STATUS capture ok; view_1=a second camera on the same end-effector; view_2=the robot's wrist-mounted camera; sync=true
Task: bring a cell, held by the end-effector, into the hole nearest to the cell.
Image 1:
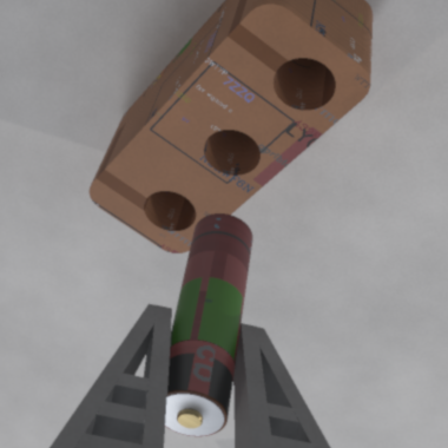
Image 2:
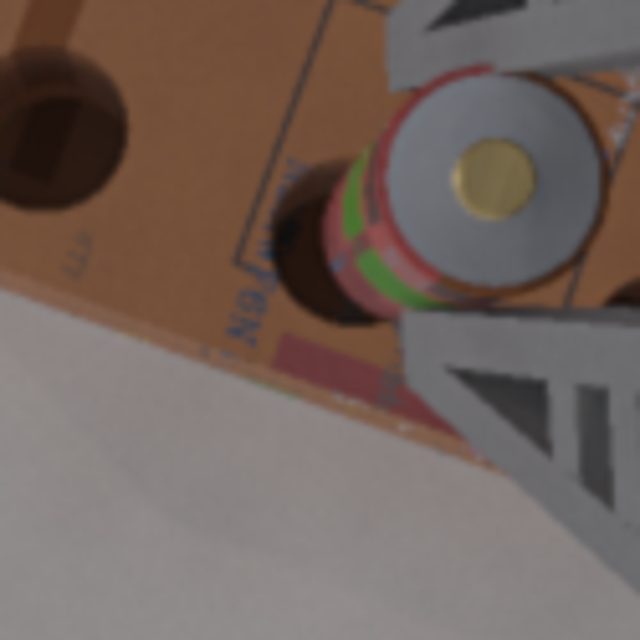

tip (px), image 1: [223, 234]
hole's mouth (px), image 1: [231, 152]
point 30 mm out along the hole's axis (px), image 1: [212, 226]
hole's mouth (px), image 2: [354, 241]
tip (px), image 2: [414, 233]
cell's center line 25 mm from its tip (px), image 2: [448, 210]
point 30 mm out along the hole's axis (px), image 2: [374, 205]
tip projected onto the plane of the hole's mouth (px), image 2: [385, 270]
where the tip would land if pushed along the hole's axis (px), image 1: [244, 148]
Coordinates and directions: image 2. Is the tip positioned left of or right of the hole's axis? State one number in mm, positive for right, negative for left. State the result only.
2.8
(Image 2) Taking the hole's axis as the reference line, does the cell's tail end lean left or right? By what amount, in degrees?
1 deg right
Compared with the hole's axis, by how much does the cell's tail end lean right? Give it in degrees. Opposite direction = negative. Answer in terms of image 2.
1
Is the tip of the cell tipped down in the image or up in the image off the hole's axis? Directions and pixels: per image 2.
up
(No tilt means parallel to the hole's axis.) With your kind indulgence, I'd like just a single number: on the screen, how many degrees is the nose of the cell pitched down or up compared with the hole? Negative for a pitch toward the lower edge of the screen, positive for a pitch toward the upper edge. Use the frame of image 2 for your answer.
+2°
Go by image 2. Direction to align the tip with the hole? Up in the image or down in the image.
up
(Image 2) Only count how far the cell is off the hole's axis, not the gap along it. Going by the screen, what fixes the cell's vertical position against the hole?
Bring it higher
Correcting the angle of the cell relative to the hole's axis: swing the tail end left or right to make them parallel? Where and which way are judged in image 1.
left
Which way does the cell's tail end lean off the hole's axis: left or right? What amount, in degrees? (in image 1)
2 deg right
